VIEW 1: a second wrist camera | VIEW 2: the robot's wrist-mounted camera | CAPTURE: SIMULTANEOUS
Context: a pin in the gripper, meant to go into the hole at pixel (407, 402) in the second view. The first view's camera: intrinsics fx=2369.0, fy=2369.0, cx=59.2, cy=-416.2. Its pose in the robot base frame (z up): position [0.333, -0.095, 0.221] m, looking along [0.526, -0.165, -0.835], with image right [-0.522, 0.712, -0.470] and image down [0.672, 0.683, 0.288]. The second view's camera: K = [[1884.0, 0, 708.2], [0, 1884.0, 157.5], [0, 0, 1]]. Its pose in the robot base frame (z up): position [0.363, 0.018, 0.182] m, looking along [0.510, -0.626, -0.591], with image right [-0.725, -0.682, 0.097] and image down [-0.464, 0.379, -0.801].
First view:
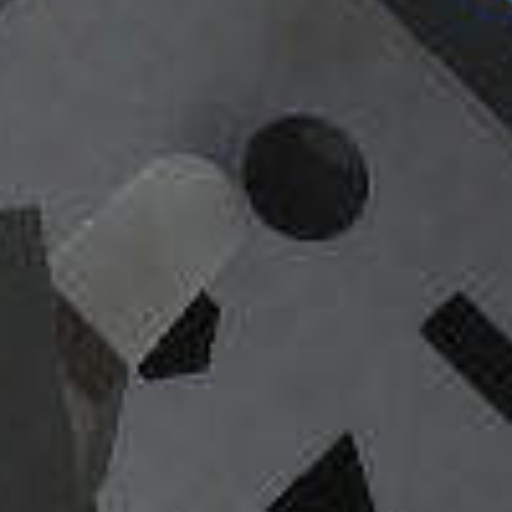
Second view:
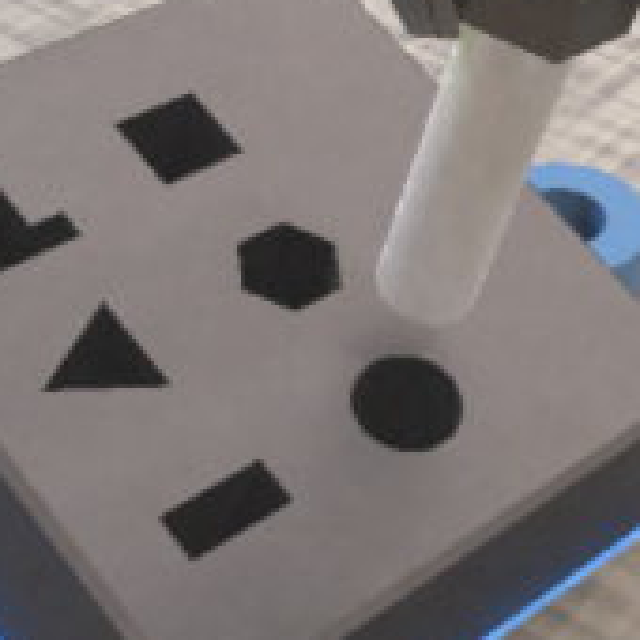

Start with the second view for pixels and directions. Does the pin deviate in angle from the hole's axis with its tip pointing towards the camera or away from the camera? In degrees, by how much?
towards, 2°

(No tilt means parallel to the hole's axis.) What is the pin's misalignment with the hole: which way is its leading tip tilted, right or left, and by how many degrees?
Left, 2 degrees

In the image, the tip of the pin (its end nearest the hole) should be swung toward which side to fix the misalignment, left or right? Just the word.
right

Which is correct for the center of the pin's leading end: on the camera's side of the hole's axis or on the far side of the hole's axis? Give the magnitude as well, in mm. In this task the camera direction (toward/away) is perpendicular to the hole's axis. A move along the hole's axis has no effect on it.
far side, 9.2 mm

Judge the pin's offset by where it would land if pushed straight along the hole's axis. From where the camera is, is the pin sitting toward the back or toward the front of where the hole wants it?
back

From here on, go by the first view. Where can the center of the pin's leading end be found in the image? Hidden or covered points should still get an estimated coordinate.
(187,211)

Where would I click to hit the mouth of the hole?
(305,178)

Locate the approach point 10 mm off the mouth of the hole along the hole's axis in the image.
(282,214)

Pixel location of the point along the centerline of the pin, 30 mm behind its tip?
(82,322)

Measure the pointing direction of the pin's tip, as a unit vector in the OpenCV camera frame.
[0.34, -0.05, 0.94]

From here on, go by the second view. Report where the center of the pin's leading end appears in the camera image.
(425,286)

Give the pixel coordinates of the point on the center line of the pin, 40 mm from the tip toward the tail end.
(524,26)

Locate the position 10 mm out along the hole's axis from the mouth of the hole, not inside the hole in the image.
(425,350)

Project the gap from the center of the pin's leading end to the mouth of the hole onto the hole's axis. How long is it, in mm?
8.5 mm

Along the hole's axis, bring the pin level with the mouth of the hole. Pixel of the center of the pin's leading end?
(410,331)

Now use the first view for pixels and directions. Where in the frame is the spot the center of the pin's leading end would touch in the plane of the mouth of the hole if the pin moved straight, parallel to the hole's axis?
(209,181)

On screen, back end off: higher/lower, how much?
Higher, 2°
